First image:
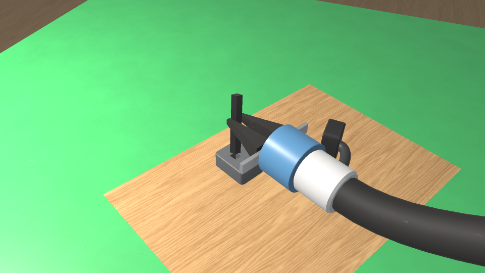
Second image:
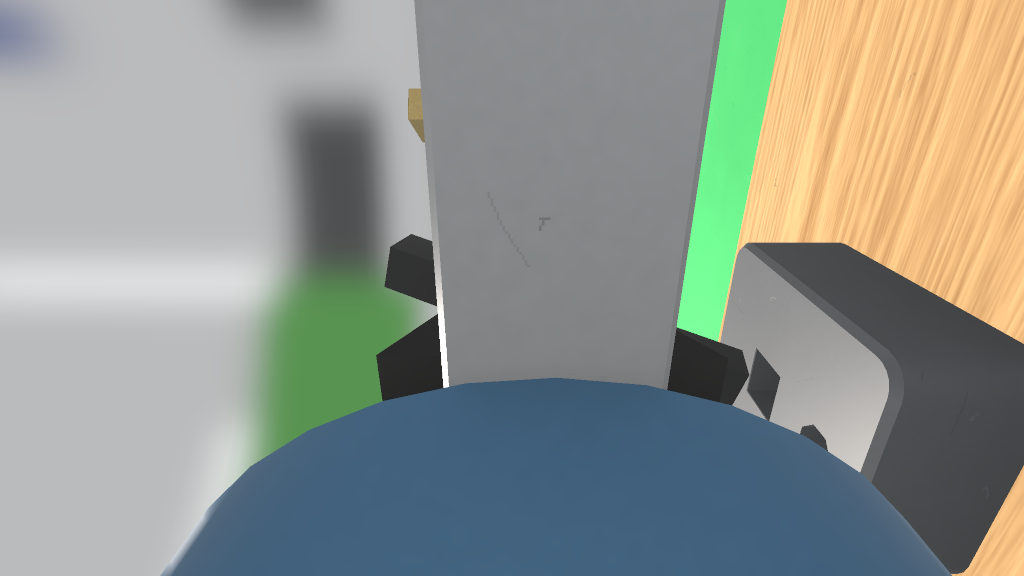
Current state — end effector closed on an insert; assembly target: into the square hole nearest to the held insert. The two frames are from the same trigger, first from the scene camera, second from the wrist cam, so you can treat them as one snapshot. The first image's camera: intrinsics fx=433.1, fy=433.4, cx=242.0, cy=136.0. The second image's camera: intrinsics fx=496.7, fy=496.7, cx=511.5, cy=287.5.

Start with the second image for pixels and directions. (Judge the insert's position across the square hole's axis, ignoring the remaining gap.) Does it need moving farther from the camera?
No.

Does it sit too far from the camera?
Yes.

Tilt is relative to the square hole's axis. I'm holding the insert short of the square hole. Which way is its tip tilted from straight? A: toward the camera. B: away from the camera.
A

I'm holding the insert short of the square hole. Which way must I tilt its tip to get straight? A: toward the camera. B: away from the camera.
B

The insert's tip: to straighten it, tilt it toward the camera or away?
Away, by 3.8°.

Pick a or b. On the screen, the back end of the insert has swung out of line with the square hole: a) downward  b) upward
b
